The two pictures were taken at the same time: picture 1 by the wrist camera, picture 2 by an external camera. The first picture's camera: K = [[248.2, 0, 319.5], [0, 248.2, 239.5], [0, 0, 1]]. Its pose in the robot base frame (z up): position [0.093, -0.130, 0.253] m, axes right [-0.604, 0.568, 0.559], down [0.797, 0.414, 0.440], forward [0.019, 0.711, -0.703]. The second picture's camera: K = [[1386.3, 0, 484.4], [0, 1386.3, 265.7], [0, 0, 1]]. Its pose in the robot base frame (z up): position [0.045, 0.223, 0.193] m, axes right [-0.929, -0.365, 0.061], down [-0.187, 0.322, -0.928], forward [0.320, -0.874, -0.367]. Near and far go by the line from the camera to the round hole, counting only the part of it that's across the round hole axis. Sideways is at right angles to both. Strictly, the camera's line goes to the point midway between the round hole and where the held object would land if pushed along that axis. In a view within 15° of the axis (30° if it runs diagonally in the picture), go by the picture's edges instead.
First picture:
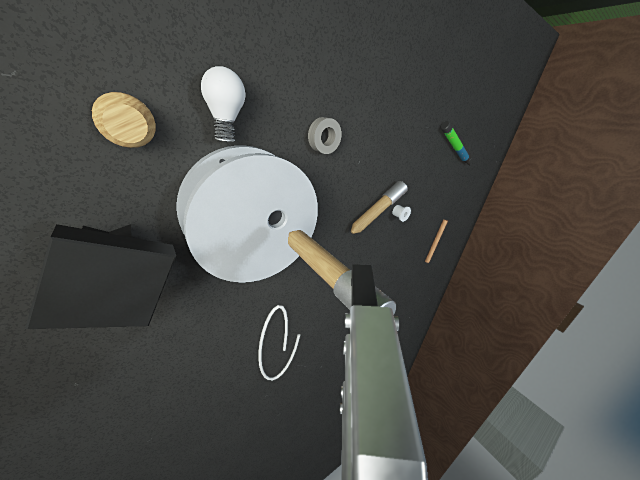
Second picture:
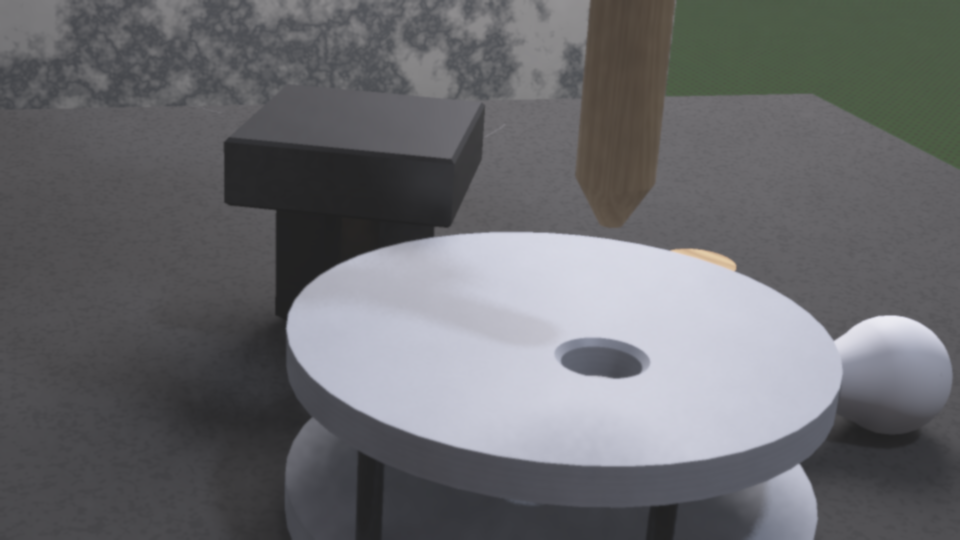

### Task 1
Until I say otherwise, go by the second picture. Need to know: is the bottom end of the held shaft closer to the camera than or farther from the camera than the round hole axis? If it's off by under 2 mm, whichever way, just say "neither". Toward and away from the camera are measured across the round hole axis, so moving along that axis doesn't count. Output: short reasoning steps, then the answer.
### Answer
The second picture: tip at (610, 224), round hole at (602, 357)
The first picture: tip at (291, 234), round hole at (277, 219)
Let g be the gap along the axis, d the offset away from the second picture's camera, and s the offset to the right in the second picture
s ≈ -0.9 mm
In the second picture it looks 24.6 mm out along the axis: 0.91 g + 0.42 d = 24.6
In the first picture it looks 14.4 mm out along the axis: 0.57 g - 0.77 d - 0.28 s = 14.4
Solving: g = 26.5 mm, d = 1.2 mm
Final answer: neither
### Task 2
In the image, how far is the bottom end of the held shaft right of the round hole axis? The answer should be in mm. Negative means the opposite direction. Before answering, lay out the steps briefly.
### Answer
Tip at (610, 224), round hole at (602, 357)
Gap along the axis ≈ 26.5 mm
Pushed straight in, it lands at (597, 354)
Its miss has a component of 4.8 px left
Scale that way ≈ 5.26 px/mm
Offset = 4.8 / 5.26 = 0.9 mm
Final answer: -0.9
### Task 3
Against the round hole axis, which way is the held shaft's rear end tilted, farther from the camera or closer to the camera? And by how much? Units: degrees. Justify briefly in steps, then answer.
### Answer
If it were straight, the held shaft would be seen about 71° from end-on
It's seen about 71° from end-on
Its rear end leans 71 - 71 = 0°
Final answer: 0°
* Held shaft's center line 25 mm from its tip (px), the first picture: (308, 249)
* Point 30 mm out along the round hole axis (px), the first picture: (295, 235)
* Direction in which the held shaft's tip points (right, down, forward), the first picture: [-0.56, -0.44, 0.70]
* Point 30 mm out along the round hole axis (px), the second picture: (617, 208)
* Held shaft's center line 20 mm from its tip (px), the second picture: (621, 119)
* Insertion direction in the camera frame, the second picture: [-0.06, 0.93, 0.37]
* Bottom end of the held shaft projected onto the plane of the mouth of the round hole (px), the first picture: (275, 220)
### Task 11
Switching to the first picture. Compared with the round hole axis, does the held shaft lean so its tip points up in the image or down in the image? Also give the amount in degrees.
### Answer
0°
